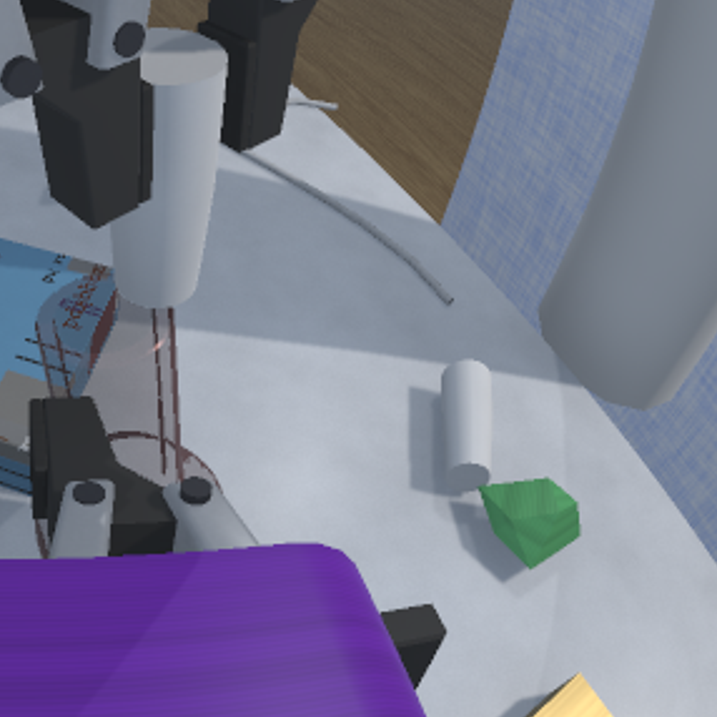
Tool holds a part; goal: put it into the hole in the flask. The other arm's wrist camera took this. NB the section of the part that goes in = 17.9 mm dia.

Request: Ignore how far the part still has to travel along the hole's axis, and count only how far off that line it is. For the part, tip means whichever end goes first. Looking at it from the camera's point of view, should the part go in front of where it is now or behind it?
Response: front

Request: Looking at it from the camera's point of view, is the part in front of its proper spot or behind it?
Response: behind

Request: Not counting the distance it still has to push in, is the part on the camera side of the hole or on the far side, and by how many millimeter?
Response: On the far side, 6.2 mm.

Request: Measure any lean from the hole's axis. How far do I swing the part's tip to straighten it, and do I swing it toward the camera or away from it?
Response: 3°, toward the camera

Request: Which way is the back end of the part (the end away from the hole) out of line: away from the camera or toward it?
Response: Toward it

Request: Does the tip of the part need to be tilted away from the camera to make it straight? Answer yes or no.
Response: no

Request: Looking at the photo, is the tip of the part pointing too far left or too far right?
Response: It's pointing too far left.

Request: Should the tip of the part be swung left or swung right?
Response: It should be swung right.

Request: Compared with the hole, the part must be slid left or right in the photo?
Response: Left

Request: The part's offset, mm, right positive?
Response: 9.9 mm

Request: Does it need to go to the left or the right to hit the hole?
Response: left
